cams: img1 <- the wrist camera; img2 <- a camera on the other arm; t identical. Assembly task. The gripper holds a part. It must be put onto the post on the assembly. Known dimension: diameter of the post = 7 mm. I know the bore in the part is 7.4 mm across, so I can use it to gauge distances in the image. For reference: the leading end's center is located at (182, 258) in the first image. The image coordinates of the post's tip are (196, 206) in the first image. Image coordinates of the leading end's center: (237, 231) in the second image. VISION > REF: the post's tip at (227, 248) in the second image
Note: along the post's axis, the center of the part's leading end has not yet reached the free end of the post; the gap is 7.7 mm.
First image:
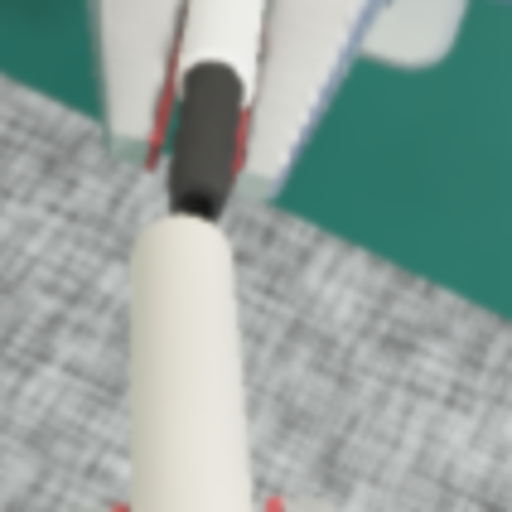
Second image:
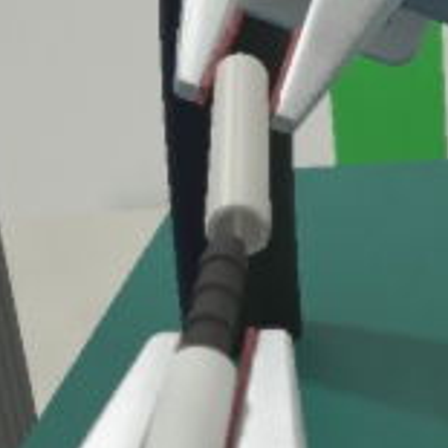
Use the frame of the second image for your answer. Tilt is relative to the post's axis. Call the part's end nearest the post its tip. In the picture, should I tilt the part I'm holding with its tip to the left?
Yes
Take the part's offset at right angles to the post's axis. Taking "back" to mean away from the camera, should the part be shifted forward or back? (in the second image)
forward
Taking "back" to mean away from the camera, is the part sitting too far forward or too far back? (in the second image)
too far back
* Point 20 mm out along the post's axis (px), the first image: (180, 308)
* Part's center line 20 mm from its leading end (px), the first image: (186, 366)
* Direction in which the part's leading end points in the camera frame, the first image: [-0.20, -0.60, 0.78]
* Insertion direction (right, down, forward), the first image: [-0.10, -0.61, 0.79]
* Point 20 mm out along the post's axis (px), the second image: (241, 180)
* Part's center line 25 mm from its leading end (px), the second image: (239, 149)
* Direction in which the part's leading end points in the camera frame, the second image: [0.14, 0.64, -0.76]
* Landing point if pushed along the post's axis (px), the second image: (232, 259)
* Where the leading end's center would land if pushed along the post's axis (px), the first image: (187, 221)
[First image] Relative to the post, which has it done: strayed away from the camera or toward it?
away
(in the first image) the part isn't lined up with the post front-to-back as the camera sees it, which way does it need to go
forward, toward the camera
